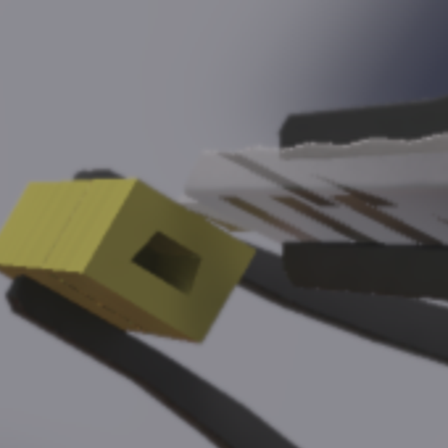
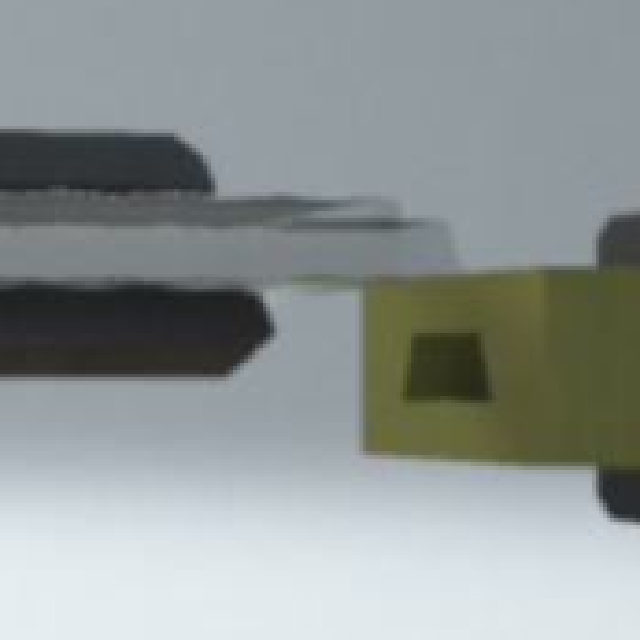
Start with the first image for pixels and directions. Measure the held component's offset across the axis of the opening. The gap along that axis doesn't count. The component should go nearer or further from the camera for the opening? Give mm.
Nearer, 3.3 mm.
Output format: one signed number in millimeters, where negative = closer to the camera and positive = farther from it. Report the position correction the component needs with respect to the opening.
-3.3
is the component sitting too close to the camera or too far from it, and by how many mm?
too far from the camera, 3.3 mm
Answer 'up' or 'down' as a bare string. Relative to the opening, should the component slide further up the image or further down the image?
down
